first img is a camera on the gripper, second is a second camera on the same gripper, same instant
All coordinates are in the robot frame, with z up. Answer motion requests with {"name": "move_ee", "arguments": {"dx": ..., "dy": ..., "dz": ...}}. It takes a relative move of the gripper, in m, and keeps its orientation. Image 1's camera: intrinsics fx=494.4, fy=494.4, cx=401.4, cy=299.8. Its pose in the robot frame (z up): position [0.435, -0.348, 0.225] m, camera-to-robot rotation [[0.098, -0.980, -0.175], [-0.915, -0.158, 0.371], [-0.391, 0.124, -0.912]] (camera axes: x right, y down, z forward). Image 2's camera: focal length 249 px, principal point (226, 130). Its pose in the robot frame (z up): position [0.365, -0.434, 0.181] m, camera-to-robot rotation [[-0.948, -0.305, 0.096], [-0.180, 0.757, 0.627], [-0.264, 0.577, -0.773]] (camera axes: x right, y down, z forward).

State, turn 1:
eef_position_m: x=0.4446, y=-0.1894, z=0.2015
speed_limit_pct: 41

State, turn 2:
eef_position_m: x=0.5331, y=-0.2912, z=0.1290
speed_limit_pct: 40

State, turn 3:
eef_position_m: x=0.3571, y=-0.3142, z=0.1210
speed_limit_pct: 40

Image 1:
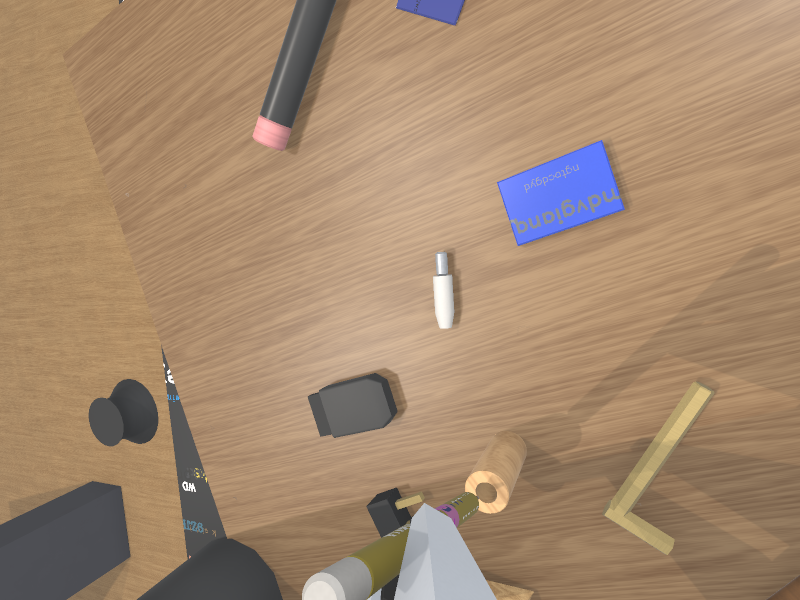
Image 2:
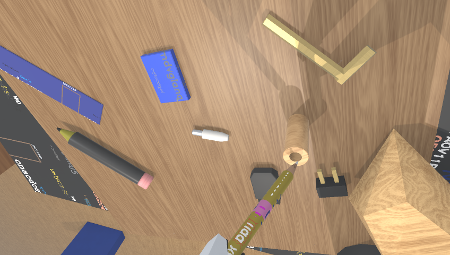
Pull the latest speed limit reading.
40%
